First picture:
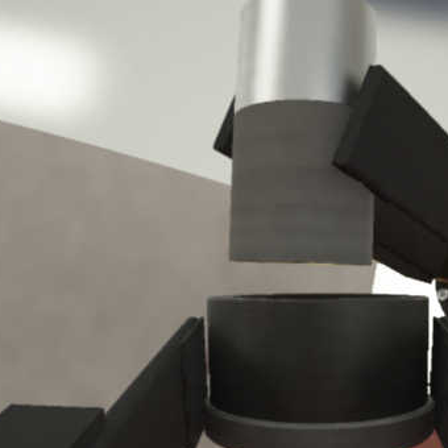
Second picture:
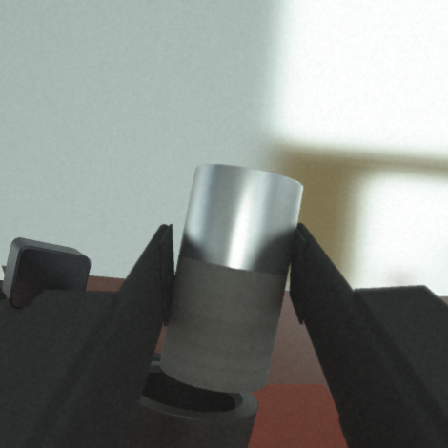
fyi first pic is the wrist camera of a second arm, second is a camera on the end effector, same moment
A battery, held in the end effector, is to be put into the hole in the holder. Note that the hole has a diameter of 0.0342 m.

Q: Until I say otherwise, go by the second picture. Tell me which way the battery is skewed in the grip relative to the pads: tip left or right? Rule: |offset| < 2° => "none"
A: left

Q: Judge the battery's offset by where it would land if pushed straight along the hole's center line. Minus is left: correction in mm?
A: -7.9 mm

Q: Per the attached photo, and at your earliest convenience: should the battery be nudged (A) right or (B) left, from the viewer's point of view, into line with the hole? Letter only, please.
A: B

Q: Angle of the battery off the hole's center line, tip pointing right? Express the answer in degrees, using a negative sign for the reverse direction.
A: 2

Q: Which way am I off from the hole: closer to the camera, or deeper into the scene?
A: Closer to the camera.

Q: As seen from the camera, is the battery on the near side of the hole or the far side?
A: near
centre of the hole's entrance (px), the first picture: (318, 295)
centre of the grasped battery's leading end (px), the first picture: (300, 263)
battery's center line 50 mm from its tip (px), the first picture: (307, 56)
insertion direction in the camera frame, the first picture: [0.01, 1.00, 0.08]
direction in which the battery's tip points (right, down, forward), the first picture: [-0.03, 0.99, 0.10]
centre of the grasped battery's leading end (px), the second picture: (213, 373)
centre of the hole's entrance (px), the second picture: (183, 386)
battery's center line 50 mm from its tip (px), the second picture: (242, 212)
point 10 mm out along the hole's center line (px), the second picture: (190, 357)
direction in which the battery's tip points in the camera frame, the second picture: [-0.18, 0.98, -0.05]
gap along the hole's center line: 7.2 mm
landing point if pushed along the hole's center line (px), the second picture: (208, 394)
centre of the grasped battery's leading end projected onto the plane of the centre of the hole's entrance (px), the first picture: (300, 294)
